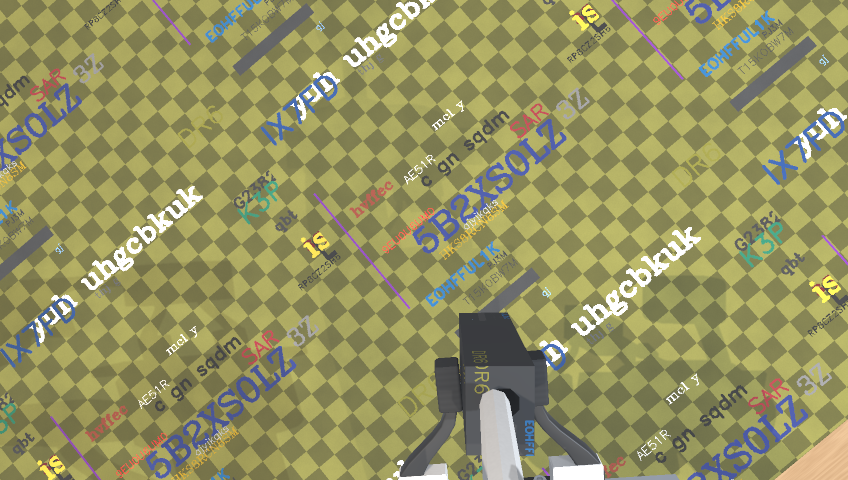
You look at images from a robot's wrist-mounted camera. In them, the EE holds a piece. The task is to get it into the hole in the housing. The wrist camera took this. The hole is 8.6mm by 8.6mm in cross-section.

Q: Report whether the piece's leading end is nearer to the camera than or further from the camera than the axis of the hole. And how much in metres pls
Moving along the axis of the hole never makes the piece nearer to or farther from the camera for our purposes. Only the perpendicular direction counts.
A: 0.0030 m nearer
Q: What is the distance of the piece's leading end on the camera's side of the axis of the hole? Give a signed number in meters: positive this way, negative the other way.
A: +0.0030
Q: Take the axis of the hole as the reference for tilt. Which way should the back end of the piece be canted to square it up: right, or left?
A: It should be canted right.
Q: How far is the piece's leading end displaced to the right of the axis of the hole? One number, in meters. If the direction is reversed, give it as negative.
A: -0.0026
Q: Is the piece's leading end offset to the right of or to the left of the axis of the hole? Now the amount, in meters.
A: 0.0026 m left
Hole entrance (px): [504, 403]
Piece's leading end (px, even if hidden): [494, 402]
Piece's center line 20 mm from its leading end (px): [498, 441]
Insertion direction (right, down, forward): [0.04, -0.10, 0.99]
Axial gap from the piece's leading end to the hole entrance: 0.0044 m
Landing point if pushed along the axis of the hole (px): [492, 395]
